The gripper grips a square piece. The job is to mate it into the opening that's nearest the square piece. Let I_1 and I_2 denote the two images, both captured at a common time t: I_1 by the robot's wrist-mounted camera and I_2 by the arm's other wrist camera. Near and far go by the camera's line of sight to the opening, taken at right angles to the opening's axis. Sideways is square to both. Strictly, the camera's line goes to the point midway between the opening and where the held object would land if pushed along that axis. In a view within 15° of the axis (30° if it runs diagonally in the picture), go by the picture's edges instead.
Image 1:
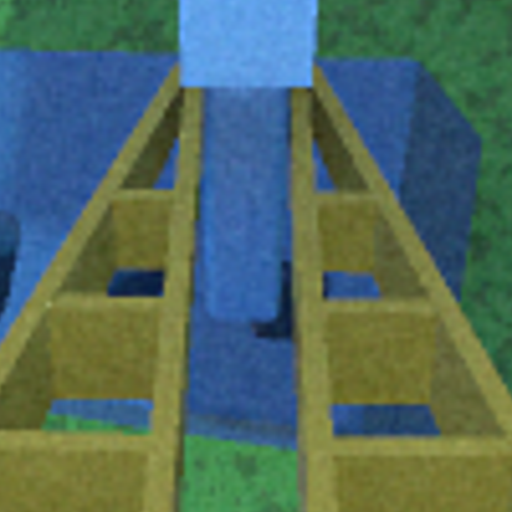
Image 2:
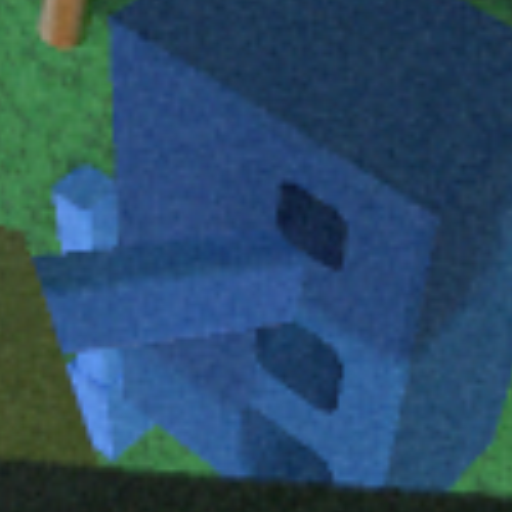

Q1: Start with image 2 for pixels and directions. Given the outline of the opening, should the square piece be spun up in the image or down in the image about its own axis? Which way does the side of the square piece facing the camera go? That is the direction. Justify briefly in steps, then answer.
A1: Across its tip, its midline runs from (272, 309) to (286, 241)
Matched to the opening, that would run from (267, 304) to (291, 246)
So it's rolled about 14° up in the image
Final answer: down

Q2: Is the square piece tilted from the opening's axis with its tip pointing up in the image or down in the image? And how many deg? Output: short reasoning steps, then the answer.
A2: Tip at (279, 275)
20 mm back along its center line: (129, 294)
If it were straight, that would be at (161, 377)
The difference has a component of 83.5 px up in the image
At about 9.17 px/mm, that's 83.5 / 9.17 = 9.1 mm
Its tail end leans asin(9.1 / 20) = 27° that way, so its tip points down in the image
Final answer: 27 deg down

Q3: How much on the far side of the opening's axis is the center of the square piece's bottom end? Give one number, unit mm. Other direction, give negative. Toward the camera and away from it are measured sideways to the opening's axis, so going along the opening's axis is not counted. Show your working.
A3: Image 2: tip at (279, 275), opening at (311, 226)
Image 1: tip at (243, 289), opening at (289, 301)
Let g be the gap along the axis, d the offset away from image 2's camera, and s the offset downward in image 2
s ≈ 1.9 mm
In image 2 it looks 6.5 mm out along the axis: 0.83 g + 0.56 d = 6.5
In image 1 it looks 5.6 mm out along the axis: 0.43 g + 0.9 d + 0.06 s = 5.6
Solving: g = 5.5 mm, d = 3.5 mm
Final answer: 3.5
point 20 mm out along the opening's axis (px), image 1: (225, 261)
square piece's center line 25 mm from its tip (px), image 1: (245, 172)
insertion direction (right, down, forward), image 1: [0.40, 0.37, 0.84]
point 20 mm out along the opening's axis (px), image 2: (195, 325)
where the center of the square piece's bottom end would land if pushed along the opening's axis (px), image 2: (309, 249)
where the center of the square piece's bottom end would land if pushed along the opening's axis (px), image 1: (260, 299)
